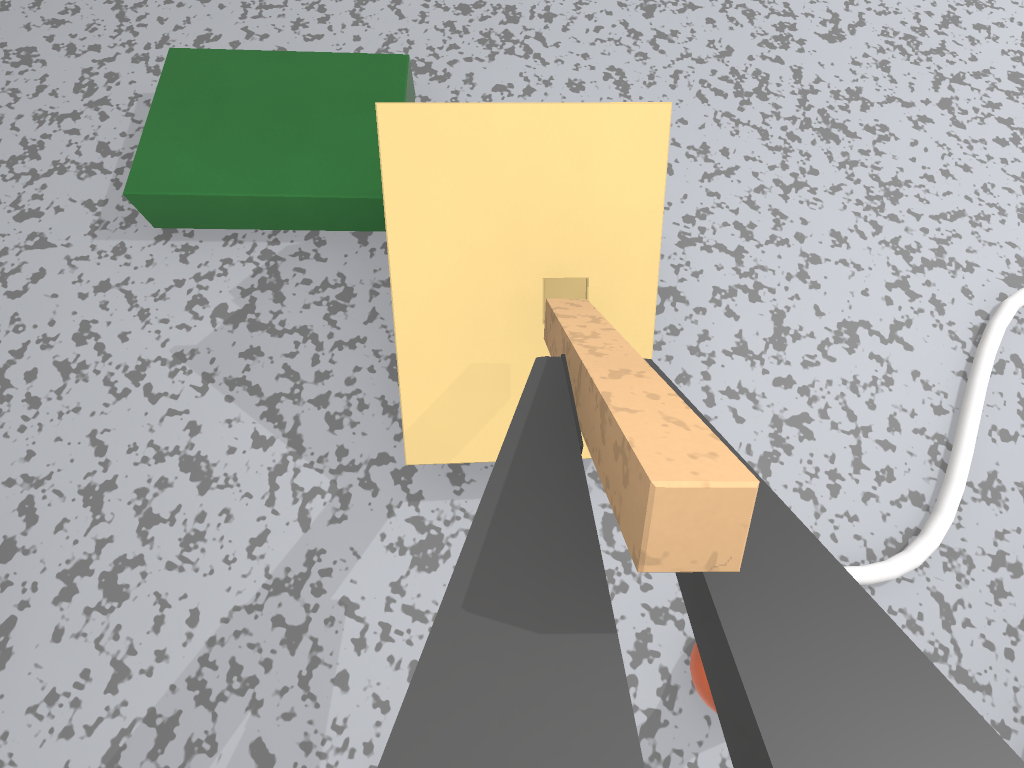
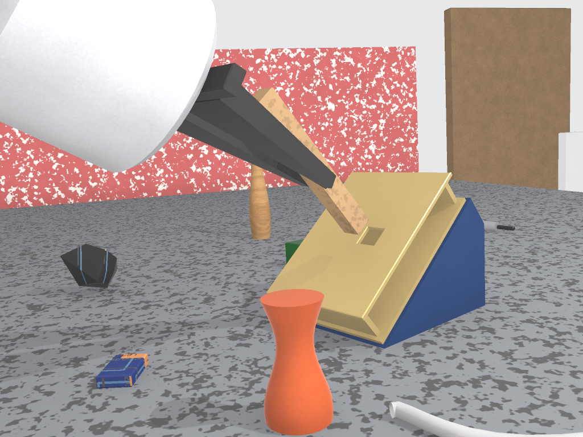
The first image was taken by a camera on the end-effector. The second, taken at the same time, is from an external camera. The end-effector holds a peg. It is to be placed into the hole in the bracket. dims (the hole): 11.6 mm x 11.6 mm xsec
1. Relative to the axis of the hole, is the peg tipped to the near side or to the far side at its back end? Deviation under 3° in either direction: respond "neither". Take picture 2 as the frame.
neither
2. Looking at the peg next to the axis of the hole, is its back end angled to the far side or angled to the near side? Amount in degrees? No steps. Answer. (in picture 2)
near side, 0.4°
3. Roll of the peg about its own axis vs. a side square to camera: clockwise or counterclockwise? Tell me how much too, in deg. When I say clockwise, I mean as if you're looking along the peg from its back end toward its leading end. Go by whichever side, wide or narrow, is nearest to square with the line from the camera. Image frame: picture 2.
counterclockwise, 30.5°
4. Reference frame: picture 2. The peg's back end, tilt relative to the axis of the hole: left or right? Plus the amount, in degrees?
left, 1.5°
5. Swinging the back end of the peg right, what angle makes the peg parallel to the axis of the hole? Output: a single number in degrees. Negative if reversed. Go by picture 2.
1.5
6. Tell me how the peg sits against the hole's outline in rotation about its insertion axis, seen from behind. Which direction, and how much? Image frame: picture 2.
Clockwise, 2.5 degrees
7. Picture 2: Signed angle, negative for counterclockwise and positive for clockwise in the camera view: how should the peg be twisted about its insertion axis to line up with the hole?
-2.5°
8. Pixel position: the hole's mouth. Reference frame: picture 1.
(565, 301)
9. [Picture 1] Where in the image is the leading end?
(564, 318)
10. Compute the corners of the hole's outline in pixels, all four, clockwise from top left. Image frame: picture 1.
(543, 279), (587, 278), (586, 322), (543, 323)
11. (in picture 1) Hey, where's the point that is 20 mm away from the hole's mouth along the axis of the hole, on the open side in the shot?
(578, 316)
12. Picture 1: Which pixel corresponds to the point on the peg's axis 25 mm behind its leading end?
(582, 346)
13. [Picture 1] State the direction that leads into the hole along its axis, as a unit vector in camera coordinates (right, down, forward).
[-0.06, -0.32, 0.95]
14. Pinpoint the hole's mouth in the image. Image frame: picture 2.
(370, 235)
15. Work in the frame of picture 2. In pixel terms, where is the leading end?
(357, 226)
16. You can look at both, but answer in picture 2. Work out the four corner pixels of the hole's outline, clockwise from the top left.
(367, 226), (384, 228), (373, 245), (356, 243)
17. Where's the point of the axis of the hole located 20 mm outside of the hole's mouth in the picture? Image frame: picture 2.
(352, 209)
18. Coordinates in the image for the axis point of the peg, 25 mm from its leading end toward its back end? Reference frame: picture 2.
(332, 193)
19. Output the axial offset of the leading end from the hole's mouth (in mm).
10 mm
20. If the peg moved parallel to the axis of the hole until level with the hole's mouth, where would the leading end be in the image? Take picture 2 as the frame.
(365, 239)
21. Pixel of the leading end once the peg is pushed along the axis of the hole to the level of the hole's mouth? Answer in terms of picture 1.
(559, 311)
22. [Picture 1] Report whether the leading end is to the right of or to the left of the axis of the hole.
left
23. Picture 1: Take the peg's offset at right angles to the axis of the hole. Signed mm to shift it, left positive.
-2 mm
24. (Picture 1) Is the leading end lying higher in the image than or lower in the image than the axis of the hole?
lower
